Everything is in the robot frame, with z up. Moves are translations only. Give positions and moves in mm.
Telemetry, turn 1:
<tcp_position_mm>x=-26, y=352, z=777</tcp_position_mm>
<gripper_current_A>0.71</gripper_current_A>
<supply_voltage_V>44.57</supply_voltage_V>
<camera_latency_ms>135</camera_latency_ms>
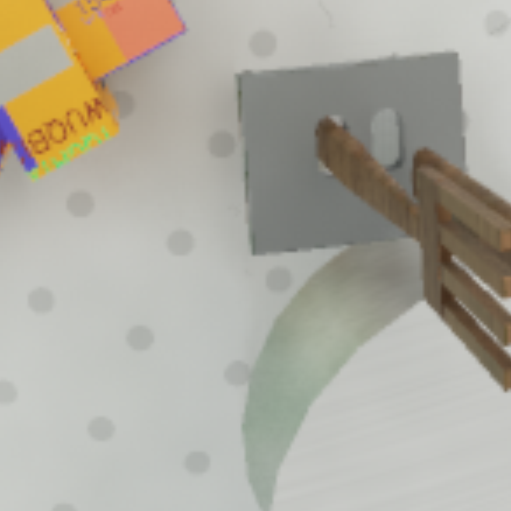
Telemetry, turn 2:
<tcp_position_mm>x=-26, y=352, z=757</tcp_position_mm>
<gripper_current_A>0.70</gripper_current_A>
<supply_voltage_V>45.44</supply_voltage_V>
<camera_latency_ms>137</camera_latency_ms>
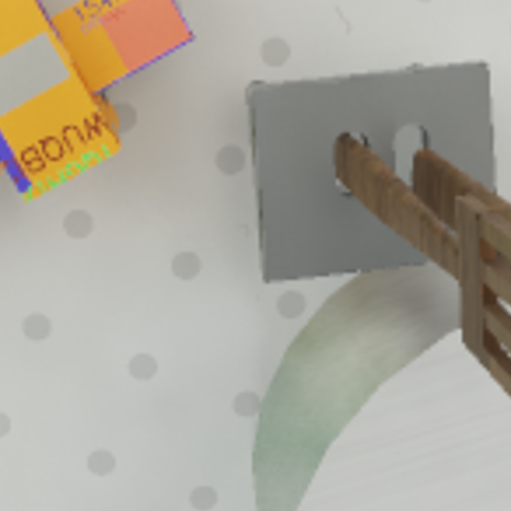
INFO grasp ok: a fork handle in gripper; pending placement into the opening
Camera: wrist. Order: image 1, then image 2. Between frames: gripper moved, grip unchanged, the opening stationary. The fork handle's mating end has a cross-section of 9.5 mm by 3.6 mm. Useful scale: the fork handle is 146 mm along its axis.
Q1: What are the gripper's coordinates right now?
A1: x=-26, y=352, z=757
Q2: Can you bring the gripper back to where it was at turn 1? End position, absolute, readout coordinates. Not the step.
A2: x=-26, y=352, z=777
